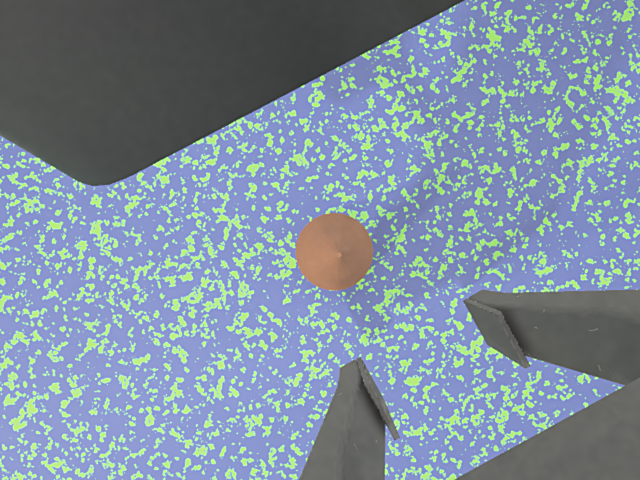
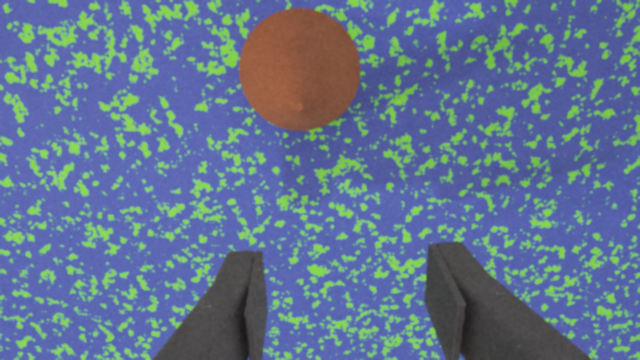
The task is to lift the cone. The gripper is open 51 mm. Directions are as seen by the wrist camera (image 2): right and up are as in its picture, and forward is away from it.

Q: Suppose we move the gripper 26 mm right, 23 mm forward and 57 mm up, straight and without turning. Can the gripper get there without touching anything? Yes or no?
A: No

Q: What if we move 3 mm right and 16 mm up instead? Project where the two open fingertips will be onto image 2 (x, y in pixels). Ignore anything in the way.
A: [274, 229] and [434, 223]

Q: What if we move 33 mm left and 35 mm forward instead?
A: [191, 260] and [321, 255]

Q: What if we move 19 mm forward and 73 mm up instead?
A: [271, 64] and [413, 59]

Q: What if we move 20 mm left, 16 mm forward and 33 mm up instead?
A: [212, 176] and [357, 171]

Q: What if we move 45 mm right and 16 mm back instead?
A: [419, 292] and [597, 284]

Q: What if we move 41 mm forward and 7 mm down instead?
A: [277, 274] and [402, 269]
